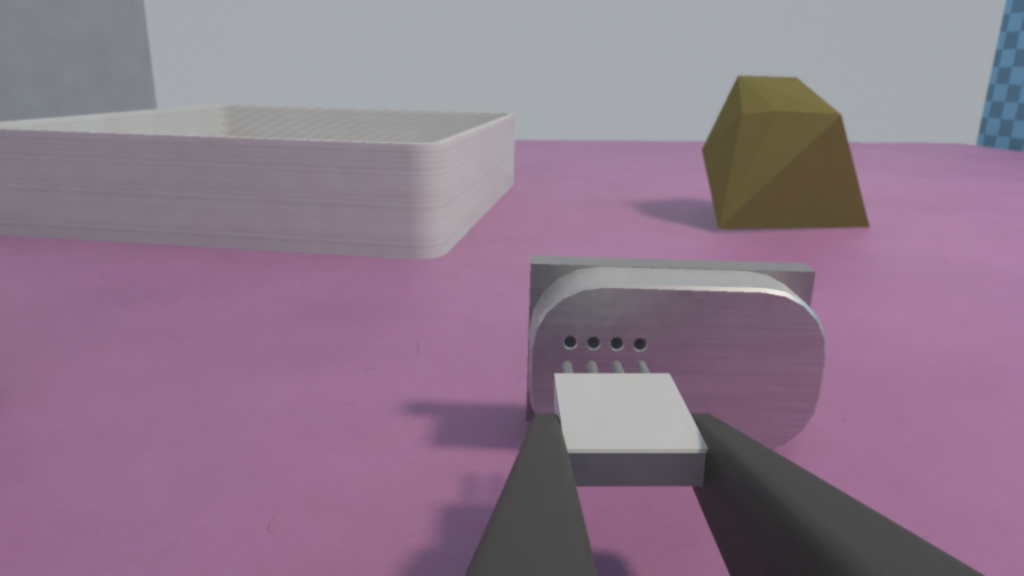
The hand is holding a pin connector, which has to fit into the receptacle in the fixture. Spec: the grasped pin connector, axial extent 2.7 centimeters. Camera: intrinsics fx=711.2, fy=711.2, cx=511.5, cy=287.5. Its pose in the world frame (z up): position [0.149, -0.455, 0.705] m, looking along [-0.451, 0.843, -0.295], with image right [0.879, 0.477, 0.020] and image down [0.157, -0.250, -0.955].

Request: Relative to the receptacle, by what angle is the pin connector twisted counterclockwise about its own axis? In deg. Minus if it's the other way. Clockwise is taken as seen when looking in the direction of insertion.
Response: 1

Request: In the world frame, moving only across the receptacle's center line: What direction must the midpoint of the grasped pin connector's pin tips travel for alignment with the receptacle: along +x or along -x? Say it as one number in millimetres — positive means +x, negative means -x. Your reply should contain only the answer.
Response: 1

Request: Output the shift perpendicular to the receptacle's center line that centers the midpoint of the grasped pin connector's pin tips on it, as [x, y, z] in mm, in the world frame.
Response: [0.7, 0.4, 0.6]

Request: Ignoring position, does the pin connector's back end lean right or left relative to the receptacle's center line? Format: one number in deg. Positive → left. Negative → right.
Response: -2

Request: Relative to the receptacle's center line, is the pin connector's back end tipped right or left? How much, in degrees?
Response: right, 2°

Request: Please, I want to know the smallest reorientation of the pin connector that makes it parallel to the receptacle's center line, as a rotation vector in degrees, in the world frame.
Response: [0, 0, -2]

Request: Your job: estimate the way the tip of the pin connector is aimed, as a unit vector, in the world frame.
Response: [-0.48, 0.88, 0.00]

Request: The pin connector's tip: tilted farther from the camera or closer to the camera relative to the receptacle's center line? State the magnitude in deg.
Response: closer, 1°

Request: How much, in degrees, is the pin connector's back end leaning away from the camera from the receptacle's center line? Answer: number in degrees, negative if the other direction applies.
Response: 1

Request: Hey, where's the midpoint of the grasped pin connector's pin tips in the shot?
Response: [603, 365]

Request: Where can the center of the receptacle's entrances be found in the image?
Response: [605, 343]

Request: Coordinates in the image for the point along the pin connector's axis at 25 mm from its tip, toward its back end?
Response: [632, 458]

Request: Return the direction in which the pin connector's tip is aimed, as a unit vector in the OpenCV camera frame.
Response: [0.00, -0.30, 0.95]

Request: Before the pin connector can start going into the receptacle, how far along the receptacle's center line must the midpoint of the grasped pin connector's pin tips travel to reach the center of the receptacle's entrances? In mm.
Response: 7 mm

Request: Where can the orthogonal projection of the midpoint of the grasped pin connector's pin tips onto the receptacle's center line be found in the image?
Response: [609, 361]

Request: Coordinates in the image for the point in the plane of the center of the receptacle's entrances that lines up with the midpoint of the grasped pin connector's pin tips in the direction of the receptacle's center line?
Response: [599, 346]

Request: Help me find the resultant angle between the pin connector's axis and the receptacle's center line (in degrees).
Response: 2°
